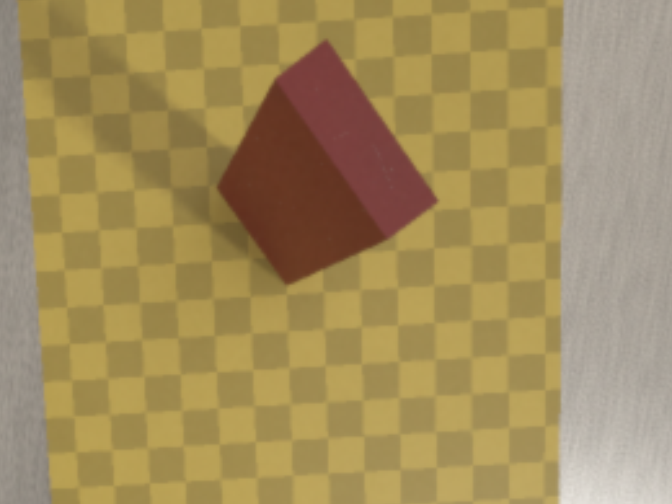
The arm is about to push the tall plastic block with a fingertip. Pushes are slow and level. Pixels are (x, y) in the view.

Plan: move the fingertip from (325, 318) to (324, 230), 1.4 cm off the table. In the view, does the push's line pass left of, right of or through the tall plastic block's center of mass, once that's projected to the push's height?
Right of it

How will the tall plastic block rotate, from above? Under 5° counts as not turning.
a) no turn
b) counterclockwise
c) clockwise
b
